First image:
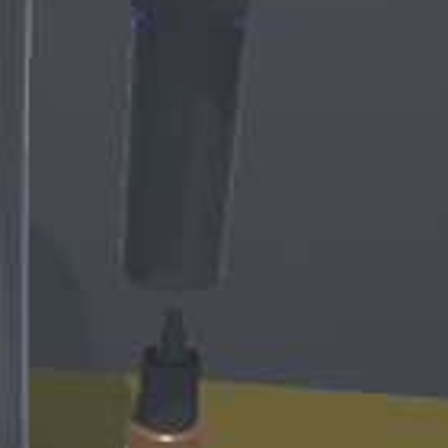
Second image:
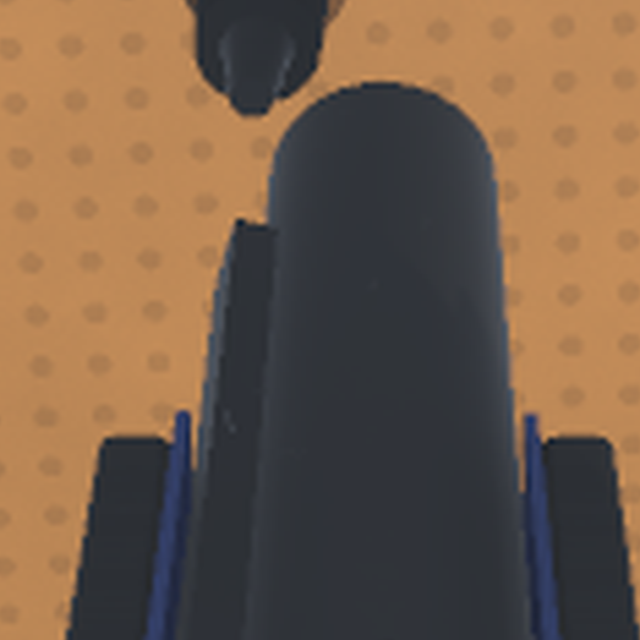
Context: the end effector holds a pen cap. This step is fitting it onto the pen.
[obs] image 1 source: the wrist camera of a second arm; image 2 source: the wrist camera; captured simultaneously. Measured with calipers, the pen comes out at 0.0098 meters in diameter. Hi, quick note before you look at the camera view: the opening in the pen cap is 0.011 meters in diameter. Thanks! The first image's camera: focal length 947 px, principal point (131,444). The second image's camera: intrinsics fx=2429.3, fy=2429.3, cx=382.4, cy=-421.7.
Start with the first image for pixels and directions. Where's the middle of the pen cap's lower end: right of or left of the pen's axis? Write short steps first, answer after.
Leading end at (170,274), pen at (174,311)
Gap along the axis ≈ 8.8 mm
Pushed straight on, it lands at (166,334)
Its miss has a component of 6.5 px left
Scale that way ≈ 6.87 px/mm
Offset = 6.5 / 6.87 = 0.9 mm
Answer: left
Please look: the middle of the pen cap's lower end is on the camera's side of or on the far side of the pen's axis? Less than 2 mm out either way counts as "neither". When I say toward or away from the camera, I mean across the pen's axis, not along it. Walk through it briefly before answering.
The first image: leading end at (170,274), pen at (174,311)
The second image: leading end at (382,181), pen at (251,98)
Let g be the gap along the axis, d the offset away from the first image's camera, and s the offset to the right in the first image
s ≈ -0.9 mm
In the first image it looks 5.0 mm out along the axis: 0.93 g + 0.37 d = 5.0
In the second image it looks 8.7 mm across the axis (right is positive): -0.99 d - 0.11 s = 8.7
Solving: g = 8.8 mm, d = -8.7 mm
Answer: camera's side
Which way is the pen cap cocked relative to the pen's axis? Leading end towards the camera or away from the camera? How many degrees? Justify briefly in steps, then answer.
Leading end at (170,274)
20 mm back along its center line: (182,122)
If it were straight, that would be at (181,122)
The difference has a component of 0.1 px away from the camera
At about 1.59 px/mm, that's 0.1 / 1.59 = 0.1 mm
Its back end leans asin(0.1 / 20) = 0° that way
Answer: 0°
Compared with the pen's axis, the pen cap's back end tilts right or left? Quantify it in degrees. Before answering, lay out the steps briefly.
Leading end at (170,274)
20 mm back along its center line: (182,122)
If it were straight, that would be at (181,122)
The difference has a component of 1.0 px right
At about 7.9 px/mm, that's 1.0 / 7.9 = 0.1 mm
Its back end leans asin(0.1 / 20) = 0° that way
Answer: 0°
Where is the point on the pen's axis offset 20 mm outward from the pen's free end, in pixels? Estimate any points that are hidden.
(185,176)
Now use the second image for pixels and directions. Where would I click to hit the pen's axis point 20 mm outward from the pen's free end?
(233,269)
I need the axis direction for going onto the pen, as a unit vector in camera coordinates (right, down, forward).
[0.00, -0.29, 0.96]
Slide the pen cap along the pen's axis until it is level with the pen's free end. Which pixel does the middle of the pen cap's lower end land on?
(382,111)
